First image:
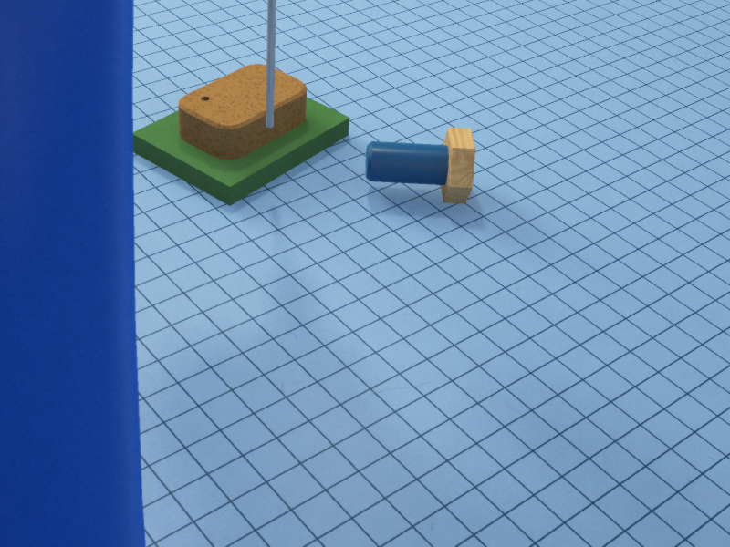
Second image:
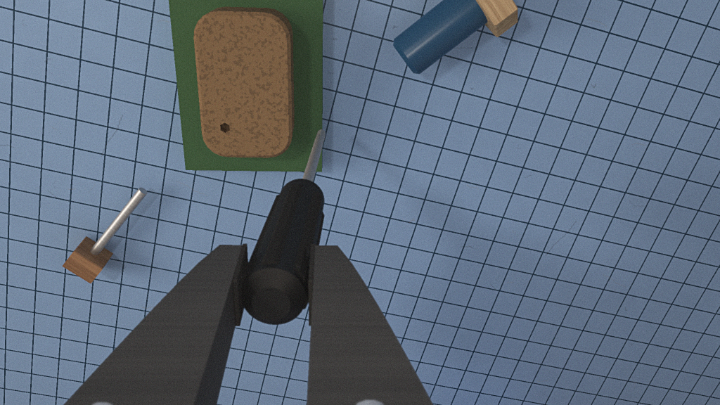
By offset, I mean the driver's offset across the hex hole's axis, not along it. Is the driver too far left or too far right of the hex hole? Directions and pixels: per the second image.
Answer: right

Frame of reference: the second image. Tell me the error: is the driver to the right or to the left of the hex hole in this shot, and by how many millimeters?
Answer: To the right, 41.7 millimeters

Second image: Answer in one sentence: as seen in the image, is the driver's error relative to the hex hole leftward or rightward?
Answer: Its error is rightward.

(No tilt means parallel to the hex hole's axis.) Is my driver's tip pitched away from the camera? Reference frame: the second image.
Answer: Yes.

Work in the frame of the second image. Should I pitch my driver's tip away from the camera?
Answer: No.

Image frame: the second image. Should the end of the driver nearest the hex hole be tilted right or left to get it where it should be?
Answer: left

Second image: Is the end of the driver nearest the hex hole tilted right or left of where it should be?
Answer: right

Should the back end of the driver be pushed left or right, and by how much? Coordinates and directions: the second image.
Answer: Right, 4.2°
